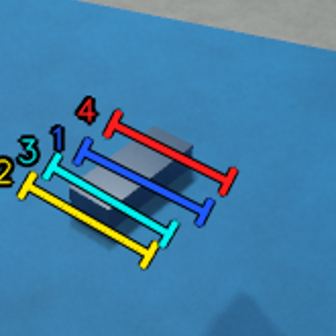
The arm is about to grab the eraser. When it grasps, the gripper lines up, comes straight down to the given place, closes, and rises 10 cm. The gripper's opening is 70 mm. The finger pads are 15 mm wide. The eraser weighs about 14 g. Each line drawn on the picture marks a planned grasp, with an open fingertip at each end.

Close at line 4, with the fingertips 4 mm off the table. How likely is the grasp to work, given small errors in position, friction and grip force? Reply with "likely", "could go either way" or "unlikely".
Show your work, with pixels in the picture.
Open fingertips: (112, 124) and (228, 181)
Way in: clear.
The fingers overlap it by 9 mm from their tips.
Width at the pads: 23 mm
Once gripped, the pads press on it head-on.
Weight: about 14 g
Center of mass: (132, 176), 26 mm horizontally from the middle of where it's gripped
The pads can hold that.
Answer: likely
